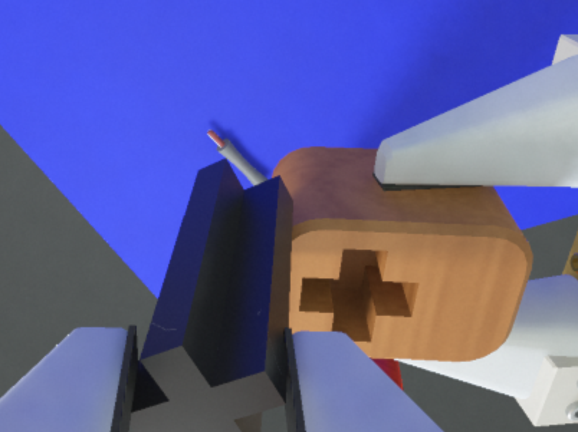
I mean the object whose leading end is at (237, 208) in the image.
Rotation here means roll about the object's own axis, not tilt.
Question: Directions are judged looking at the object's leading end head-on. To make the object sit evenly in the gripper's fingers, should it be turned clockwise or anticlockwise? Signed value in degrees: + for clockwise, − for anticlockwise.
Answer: -29

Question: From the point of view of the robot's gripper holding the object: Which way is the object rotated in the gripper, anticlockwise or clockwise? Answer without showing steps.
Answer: Anticlockwise

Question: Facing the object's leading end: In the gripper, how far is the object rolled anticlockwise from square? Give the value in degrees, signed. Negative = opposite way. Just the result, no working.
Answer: -29
